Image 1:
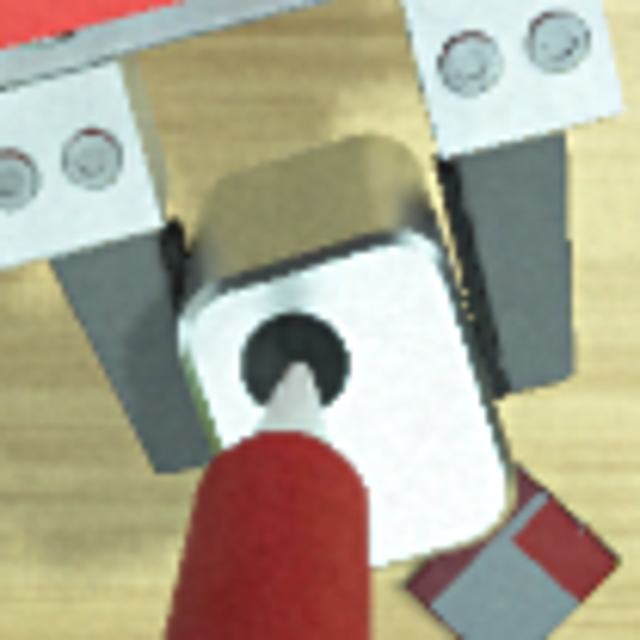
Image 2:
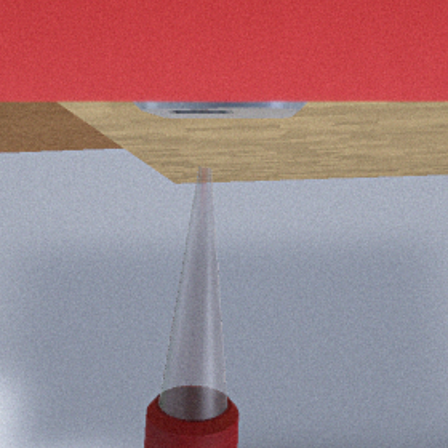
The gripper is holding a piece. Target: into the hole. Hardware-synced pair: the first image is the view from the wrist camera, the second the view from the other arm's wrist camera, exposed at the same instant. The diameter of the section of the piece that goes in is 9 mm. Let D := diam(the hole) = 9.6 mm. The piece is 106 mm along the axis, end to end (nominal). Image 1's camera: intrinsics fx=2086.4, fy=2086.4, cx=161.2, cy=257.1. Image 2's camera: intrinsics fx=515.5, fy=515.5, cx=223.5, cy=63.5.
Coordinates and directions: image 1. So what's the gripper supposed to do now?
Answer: Swing the piece's back end 3° to the right, pivoting on its tip. Move the piece 1.9 mm away from the viewer. Then guide it straight in.
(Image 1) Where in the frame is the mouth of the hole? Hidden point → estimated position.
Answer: (294, 365)
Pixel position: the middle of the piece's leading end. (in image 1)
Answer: (298, 372)
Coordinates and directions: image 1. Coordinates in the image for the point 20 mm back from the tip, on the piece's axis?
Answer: (289, 457)
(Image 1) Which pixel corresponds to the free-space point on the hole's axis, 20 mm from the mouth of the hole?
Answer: (297, 446)
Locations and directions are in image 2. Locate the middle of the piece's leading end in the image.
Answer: (205, 167)
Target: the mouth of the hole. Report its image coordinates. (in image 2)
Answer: (201, 112)
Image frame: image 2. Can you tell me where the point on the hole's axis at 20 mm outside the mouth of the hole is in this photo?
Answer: (199, 255)
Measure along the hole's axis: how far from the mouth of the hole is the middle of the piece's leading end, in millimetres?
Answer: 7.9 mm
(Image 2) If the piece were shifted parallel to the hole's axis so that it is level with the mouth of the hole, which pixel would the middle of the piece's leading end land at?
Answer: (205, 111)
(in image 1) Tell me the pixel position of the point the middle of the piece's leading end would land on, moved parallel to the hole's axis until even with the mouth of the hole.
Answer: (297, 343)
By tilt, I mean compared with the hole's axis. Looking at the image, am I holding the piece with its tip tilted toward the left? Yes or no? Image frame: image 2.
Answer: No
